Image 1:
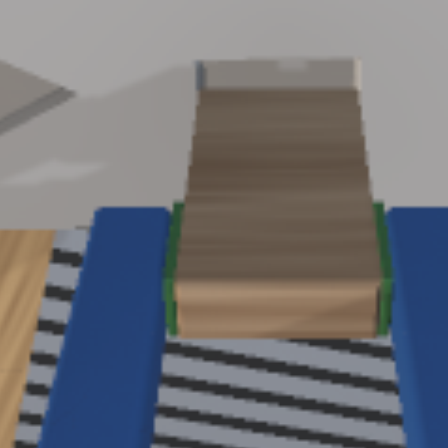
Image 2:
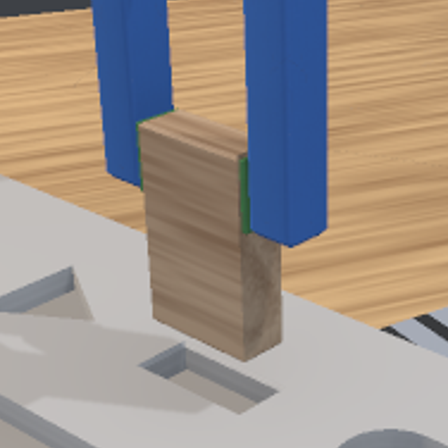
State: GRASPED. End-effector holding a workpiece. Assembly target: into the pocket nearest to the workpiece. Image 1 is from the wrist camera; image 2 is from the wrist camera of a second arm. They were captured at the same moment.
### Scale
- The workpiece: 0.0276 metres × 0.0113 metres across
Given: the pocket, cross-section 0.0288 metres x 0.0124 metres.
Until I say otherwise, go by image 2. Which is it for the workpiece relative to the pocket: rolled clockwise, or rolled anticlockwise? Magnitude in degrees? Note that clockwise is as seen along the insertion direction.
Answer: 1° clockwise
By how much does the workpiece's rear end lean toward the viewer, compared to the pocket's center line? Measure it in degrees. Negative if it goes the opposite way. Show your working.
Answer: If it were straight, the workpiece would be seen about 61° from end-on
It's seen about 61° from end-on
Its rear end leans 61 - 61 = 0°
So: 0
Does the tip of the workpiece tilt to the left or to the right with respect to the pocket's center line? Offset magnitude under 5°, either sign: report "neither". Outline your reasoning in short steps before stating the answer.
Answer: Tip at [217, 333]
30 mm back along its center line: [210, 202]
If it were straight, that would be at [210, 202]
The difference has a component of 0.0 px to the right
At about 5.02 px/mm, that's 0.0 / 5.02 = 0.0 mm
Its rear end leans asin(0.0 / 30) = 0° that way
So: neither
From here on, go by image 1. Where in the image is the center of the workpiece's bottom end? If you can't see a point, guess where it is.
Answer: [278, 111]
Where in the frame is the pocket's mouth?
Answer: [278, 90]
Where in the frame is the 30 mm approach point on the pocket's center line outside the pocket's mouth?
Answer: [278, 201]
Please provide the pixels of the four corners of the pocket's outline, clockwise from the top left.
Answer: [199, 64], [356, 61], [355, 116], [203, 118]
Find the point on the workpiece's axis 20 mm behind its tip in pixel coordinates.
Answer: [278, 188]
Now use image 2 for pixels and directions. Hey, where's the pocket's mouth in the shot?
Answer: [210, 376]
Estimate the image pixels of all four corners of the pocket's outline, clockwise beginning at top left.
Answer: [143, 364], [185, 343], [280, 387], [239, 411]
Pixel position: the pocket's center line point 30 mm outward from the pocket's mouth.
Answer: [204, 249]
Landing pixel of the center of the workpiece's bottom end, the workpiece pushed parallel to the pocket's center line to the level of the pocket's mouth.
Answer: [218, 371]
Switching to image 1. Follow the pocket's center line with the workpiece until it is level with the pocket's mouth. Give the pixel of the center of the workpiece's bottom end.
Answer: [278, 80]
